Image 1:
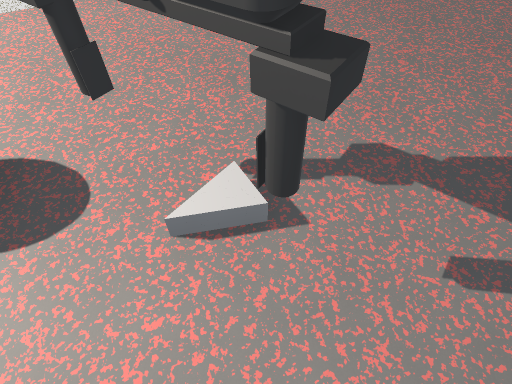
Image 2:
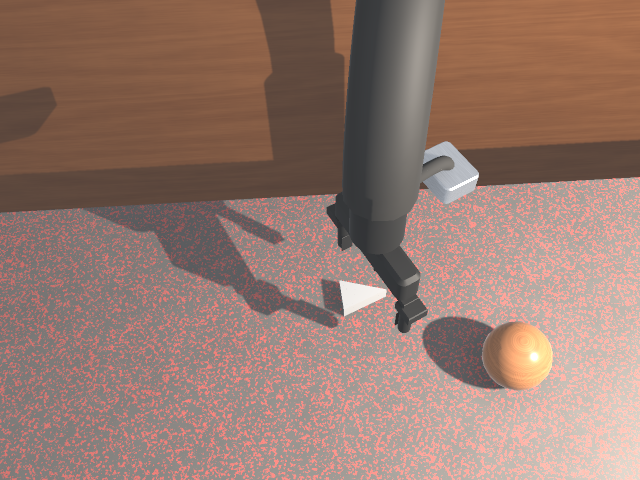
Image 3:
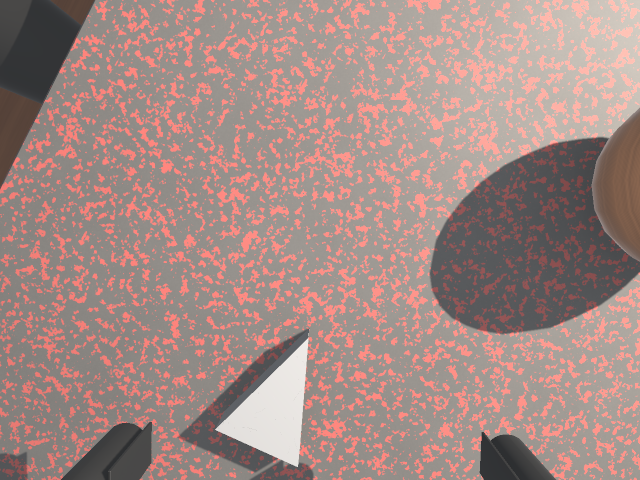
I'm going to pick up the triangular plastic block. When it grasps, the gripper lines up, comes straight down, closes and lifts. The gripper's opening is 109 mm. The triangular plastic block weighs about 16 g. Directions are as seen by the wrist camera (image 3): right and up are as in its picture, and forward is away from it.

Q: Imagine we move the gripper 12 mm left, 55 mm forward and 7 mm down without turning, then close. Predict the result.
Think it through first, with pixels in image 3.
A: Open fingertips: (173, 399) and (408, 406)
Their height above the table: 5 mm
Way in: clear.
The fingers overlap it by 12 mm from their tips.
Width at the pads: 31 mm
Once gripped, the pads press on it about 20° from head-on.
Weight: about 16 g
Center of mass: (275, 403), 5 mm horizontally from the middle of where it's gripped
The pads can hold that.
Answer: It's held firmly, and lifts cleanly.
